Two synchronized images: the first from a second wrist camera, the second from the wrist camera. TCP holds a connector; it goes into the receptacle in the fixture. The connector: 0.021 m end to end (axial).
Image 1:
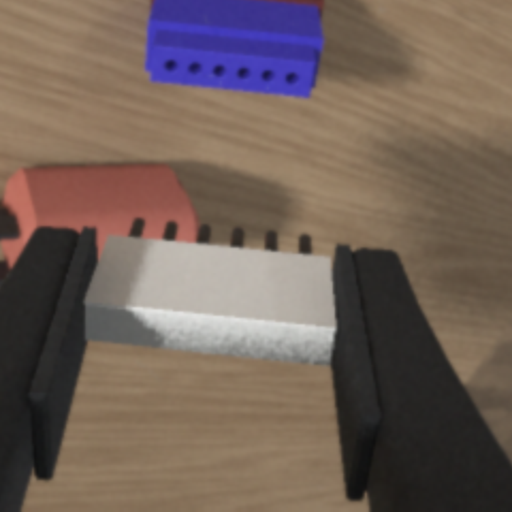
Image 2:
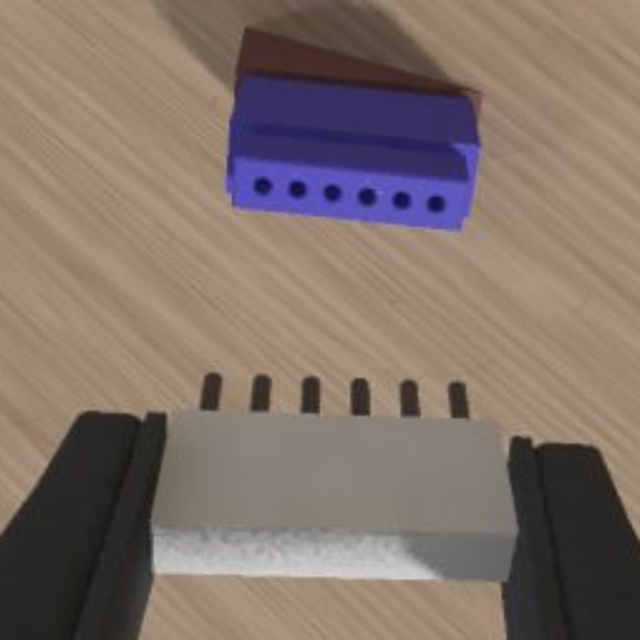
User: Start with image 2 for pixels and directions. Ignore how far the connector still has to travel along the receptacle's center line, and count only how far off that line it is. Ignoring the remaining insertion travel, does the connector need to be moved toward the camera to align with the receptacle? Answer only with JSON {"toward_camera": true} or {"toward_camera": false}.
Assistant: {"toward_camera": false}

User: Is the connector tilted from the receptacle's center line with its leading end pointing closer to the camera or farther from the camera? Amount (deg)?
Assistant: 4° closer

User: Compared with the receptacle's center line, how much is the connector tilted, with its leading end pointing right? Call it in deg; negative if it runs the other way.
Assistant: -3

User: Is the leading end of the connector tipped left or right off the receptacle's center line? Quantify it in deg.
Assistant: 3° left

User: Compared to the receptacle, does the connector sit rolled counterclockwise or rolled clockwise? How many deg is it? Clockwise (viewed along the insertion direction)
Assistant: 2° counterclockwise

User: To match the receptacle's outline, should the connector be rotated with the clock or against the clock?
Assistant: with
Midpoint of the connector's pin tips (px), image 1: (221, 230)
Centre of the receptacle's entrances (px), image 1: (231, 73)
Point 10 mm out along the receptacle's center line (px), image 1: (230, 98)
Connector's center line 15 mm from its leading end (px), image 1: (212, 302)
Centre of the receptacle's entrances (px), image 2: (349, 195)
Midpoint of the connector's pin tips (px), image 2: (335, 383)
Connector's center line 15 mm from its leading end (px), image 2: (334, 500)
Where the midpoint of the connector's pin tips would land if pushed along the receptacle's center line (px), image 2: (351, 181)
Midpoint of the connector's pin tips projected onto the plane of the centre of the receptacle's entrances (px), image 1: (230, 82)
